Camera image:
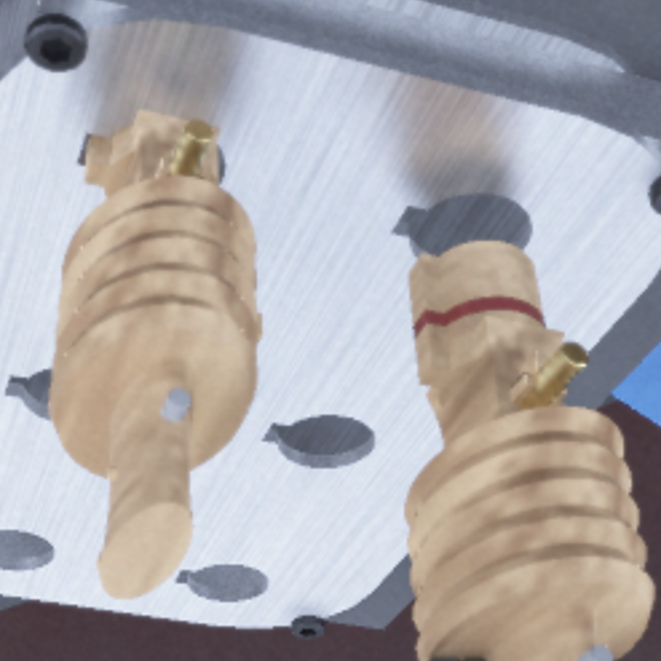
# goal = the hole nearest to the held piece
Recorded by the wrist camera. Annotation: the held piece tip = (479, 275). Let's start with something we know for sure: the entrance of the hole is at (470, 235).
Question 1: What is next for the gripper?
It's lined up and straight, so guide it straight in.
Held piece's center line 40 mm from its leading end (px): (533, 646)
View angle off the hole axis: 49 degrees
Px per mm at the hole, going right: 9.9
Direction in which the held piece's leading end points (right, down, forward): [0.01, -0.81, 0.59]
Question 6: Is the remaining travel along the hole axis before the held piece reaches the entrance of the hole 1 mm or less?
No
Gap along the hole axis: 6 mm
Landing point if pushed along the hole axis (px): (473, 233)
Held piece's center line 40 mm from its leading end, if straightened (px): (533, 646)
